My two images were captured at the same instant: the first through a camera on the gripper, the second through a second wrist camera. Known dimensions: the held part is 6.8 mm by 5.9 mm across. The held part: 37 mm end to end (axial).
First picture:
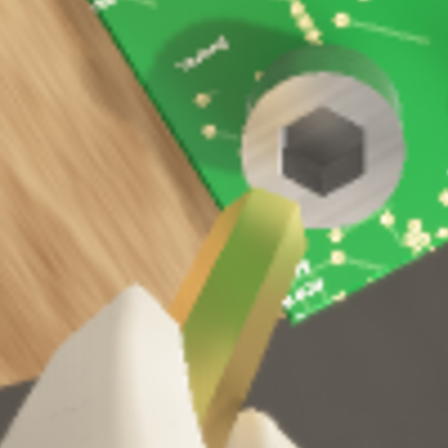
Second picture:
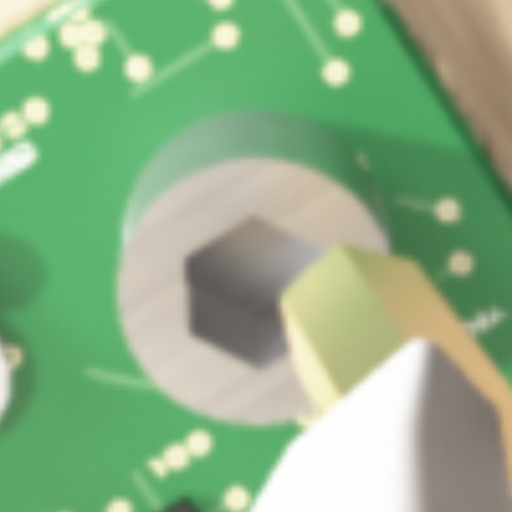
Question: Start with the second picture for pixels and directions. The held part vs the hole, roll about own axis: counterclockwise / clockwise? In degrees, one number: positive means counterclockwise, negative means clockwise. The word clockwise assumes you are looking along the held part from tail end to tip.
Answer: 11

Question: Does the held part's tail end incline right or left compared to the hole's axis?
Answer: Right

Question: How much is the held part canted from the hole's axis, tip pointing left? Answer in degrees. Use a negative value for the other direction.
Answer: 8

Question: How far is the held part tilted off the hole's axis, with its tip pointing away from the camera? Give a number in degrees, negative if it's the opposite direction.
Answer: 2

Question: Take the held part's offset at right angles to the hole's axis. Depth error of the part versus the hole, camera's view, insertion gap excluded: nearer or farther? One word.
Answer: nearer

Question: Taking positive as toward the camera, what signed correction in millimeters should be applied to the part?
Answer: -2 mm

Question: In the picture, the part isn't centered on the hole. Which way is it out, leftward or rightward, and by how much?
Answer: Rightward, 4 mm

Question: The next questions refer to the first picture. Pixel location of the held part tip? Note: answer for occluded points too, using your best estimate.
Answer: (264, 227)

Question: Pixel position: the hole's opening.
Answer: (322, 151)

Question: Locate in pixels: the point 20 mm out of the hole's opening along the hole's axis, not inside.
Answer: (320, 236)

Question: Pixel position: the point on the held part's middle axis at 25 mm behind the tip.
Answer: (196, 371)

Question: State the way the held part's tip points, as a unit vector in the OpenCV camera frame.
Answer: [0.21, -0.36, 0.91]

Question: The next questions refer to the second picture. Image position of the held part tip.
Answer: (354, 314)

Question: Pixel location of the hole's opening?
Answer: (257, 293)

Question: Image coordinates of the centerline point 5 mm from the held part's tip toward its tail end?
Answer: (374, 344)

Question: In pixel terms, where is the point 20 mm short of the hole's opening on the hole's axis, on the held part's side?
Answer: (260, 438)

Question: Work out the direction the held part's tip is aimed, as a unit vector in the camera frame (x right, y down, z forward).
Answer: [-0.21, -0.23, 0.95]

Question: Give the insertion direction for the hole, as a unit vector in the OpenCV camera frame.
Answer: [-0.07, -0.28, 0.96]

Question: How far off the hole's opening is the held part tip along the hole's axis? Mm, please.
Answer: 11 mm

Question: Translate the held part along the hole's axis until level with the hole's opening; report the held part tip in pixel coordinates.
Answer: (346, 240)

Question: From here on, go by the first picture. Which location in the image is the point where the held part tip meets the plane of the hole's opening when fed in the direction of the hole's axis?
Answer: (269, 180)

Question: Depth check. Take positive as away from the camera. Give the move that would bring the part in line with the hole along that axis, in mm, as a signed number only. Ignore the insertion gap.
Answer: -3

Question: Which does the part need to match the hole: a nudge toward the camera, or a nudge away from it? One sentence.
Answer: It needs a nudge toward the camera.
